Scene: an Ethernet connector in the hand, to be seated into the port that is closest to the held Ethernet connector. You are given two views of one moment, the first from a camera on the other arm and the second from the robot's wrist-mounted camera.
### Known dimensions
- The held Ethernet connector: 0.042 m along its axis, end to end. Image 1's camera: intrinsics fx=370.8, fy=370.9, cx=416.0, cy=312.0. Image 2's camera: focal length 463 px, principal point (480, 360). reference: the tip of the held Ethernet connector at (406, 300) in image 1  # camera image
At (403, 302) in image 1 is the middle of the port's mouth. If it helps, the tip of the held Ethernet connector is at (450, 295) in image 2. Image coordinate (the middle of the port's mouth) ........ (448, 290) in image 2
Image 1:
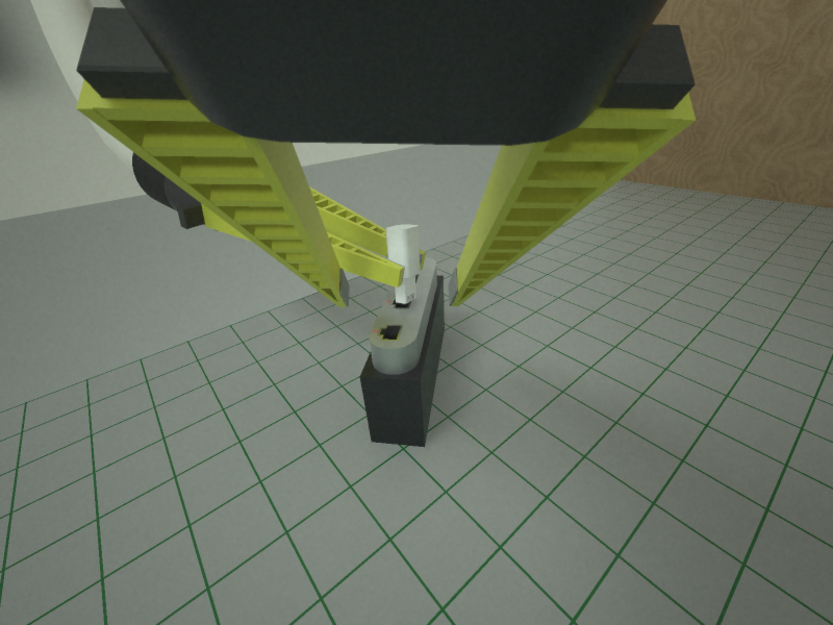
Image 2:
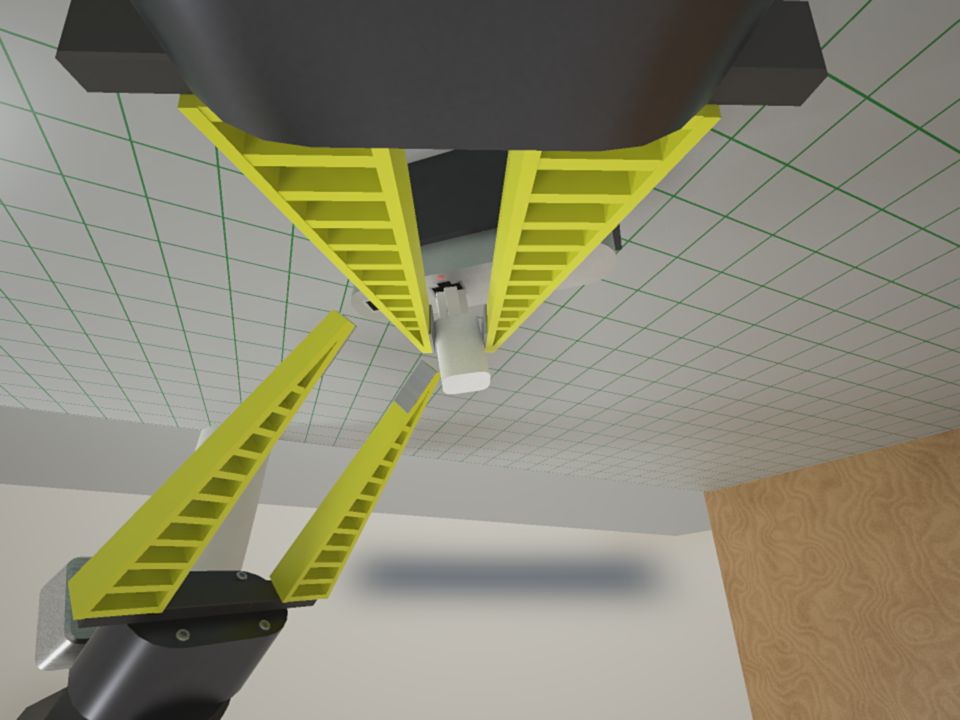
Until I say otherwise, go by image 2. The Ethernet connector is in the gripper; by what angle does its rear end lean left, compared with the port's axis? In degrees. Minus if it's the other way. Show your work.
Tip at (450, 295)
30 mm back along its center line: (461, 356)
If it were straight, that would be at (447, 360)
The difference has a component of 13.9 px right
At about 2.67 px/mm, that's 13.9 / 2.67 = 5.2 mm
Its rear end leans asin(5.2 / 30) = 10° that way, so its tip points left
Final answer: -10
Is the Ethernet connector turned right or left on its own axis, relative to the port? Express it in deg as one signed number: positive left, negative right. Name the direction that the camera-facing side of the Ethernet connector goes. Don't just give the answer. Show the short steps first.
Across its tip, its midline runs from (436, 297) to (464, 294)
Matched to the port, that would run from (437, 300) to (463, 291)
So it's rolled about 21° right
Final answer: -21
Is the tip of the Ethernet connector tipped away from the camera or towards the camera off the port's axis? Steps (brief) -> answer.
If it were straight, the Ethernet connector would be seen about 54° from end-on
It's seen about 49° from end-on
Its rear end leans 54 - 49 = 5° towards the camera, so its tip points away from the camera
Final answer: away
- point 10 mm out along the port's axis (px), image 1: (401, 287)
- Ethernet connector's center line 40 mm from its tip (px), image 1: (402, 229)
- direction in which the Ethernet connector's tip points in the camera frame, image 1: [0.04, 0.94, 0.35]
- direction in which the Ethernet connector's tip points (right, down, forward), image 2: [-0.17, -0.83, 0.53]
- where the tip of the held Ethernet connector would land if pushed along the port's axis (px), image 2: (450, 293)
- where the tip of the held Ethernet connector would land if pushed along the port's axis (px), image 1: (406, 302)
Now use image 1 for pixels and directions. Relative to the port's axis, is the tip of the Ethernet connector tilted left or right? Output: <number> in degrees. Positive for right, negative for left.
-2
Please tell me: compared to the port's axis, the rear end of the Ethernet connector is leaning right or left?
right
